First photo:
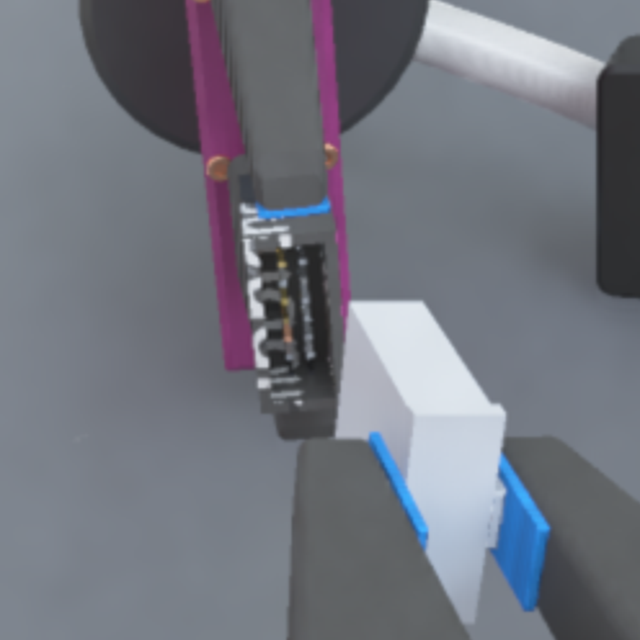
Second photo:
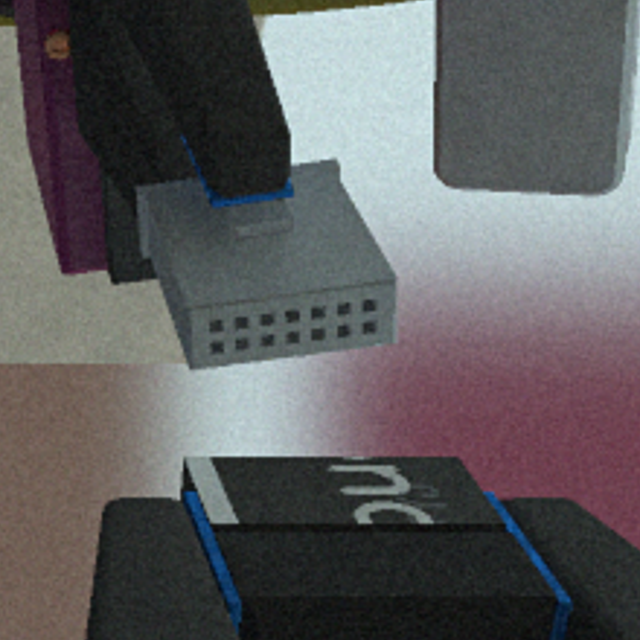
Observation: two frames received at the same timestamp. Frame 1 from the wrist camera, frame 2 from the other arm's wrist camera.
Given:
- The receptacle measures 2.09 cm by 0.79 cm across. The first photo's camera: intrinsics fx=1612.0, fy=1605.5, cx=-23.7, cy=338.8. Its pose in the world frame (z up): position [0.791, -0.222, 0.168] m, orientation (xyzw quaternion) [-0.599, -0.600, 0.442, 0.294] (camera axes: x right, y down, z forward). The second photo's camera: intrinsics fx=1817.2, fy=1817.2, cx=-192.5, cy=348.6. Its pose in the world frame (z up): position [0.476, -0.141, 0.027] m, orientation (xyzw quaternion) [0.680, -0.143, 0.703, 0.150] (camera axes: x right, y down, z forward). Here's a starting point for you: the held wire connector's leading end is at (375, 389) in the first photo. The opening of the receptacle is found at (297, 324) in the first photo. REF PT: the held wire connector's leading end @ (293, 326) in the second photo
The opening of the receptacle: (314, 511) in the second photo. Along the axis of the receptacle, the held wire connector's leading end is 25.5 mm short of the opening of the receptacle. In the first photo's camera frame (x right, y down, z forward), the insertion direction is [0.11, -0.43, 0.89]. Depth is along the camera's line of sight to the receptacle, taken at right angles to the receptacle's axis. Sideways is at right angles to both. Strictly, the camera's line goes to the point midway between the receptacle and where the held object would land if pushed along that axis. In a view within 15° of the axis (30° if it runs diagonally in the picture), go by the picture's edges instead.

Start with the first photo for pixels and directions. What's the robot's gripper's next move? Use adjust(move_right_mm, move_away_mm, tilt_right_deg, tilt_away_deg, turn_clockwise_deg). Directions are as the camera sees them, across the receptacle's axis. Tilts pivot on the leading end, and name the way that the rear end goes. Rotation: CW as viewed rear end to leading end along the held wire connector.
adjust(-7.0, 3.0, -7, -1, -9)

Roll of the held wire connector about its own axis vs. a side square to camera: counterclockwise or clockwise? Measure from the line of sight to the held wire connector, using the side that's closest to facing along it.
Clockwise
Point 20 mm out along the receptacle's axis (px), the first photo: (309, 401)
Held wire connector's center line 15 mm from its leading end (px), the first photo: (411, 459)
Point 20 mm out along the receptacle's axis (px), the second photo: (262, 412)
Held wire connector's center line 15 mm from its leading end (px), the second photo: (259, 254)
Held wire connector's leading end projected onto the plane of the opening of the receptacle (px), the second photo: (365, 443)
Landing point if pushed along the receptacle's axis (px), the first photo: (352, 292)

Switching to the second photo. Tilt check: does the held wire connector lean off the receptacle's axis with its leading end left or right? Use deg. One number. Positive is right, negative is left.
-4

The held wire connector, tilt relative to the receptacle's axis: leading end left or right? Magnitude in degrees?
4° left
